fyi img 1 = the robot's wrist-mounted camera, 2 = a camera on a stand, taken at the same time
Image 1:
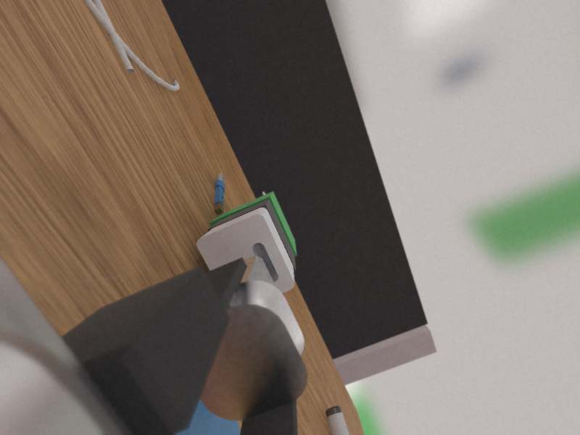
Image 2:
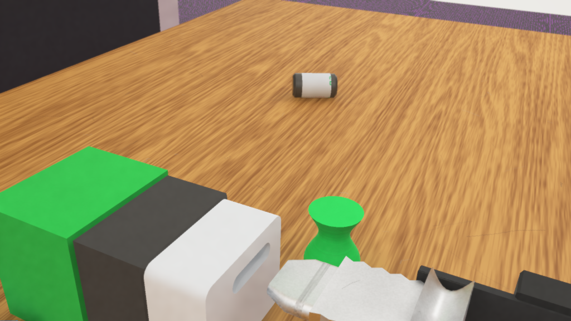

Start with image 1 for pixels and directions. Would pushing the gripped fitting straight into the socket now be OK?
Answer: Yes. It's lined up and straight, so guide it straight in.
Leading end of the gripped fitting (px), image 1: (263,270)
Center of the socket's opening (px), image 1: (265,263)
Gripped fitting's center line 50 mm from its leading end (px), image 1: (250,331)
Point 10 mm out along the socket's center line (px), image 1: (263,269)
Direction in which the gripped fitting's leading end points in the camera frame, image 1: [-0.02, -0.20, 0.98]
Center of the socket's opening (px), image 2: (252,267)
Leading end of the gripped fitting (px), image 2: (278,276)
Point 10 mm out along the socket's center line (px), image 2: (276,275)
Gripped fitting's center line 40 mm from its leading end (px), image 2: (383,314)
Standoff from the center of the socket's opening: 11.2 mm
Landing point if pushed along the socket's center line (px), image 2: (252,267)
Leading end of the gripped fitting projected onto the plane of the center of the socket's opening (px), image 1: (265,262)
